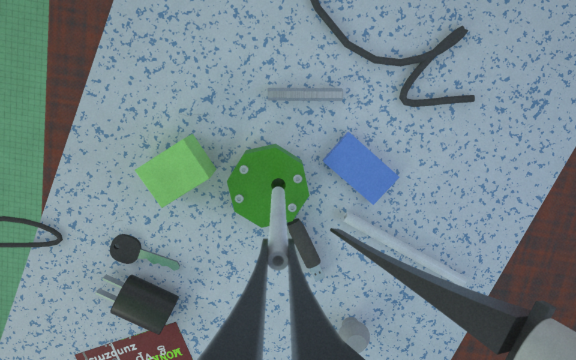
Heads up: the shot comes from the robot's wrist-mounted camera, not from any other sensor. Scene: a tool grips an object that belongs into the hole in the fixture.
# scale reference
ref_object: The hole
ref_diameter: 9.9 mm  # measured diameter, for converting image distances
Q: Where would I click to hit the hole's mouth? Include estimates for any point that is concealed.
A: [278, 185]
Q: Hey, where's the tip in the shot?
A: [278, 192]
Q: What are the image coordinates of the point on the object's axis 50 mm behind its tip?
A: [278, 217]
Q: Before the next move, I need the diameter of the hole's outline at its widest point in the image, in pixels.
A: 14 px
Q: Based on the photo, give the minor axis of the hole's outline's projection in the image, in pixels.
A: 14 px
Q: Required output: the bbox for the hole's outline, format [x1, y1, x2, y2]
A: [271, 178, 285, 192]
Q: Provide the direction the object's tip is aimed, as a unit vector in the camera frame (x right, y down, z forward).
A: [-0.02, -0.22, 0.98]
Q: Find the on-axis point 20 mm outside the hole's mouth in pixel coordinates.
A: [278, 192]
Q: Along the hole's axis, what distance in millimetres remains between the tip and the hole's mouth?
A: Can't tell exactly when looking along the axis: probably 5 to 35 mm. A side view would settle it.
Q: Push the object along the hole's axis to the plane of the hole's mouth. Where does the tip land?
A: [278, 184]
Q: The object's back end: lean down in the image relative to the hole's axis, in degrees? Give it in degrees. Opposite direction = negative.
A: 0
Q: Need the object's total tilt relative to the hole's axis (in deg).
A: 0°
